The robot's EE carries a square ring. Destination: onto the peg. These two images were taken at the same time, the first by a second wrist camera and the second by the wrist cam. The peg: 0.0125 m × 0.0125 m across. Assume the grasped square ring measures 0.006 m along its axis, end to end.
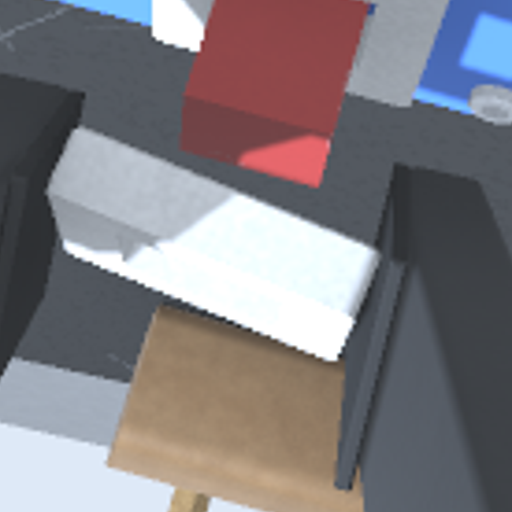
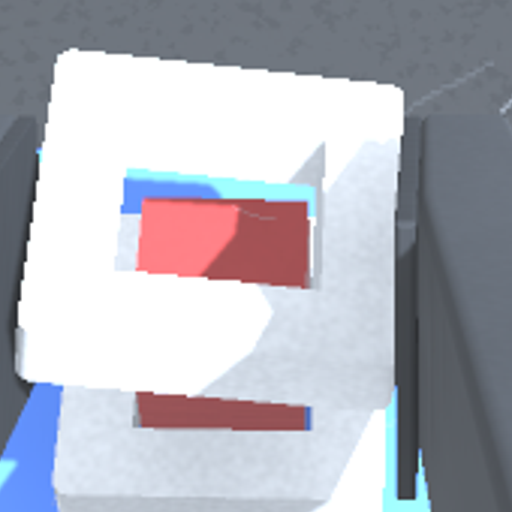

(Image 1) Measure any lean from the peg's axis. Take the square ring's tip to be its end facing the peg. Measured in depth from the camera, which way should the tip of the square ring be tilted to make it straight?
Away from the camera
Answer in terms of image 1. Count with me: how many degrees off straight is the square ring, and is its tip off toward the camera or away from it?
8 degrees, toward the camera.
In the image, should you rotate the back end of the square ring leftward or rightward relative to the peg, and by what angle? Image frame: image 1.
Rightward, 7°
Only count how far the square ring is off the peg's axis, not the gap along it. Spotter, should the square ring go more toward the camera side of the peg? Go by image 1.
No
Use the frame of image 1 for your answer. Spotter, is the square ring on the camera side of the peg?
Yes
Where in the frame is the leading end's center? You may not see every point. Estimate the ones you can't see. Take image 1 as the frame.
(227, 220)
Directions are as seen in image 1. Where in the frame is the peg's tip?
(253, 143)
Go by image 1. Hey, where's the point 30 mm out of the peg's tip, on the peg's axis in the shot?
(150, 486)
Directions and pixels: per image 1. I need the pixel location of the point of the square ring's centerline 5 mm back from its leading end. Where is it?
(202, 276)
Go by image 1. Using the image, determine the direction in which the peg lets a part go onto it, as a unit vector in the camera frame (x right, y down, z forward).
[0.23, -0.88, 0.42]
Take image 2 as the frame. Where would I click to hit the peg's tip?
(221, 270)
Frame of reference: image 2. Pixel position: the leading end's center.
(215, 251)
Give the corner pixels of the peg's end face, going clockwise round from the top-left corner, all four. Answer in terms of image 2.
(143, 196), (309, 200), (303, 347), (129, 343)
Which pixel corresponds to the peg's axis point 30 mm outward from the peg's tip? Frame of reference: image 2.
(204, 25)
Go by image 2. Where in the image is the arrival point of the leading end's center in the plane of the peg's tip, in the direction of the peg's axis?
(219, 310)
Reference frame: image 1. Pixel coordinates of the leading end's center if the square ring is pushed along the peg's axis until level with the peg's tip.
(255, 127)
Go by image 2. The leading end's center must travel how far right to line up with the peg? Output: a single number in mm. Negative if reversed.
+0.3
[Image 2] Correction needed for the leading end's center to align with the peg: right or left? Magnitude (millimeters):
Right, 0.3 mm
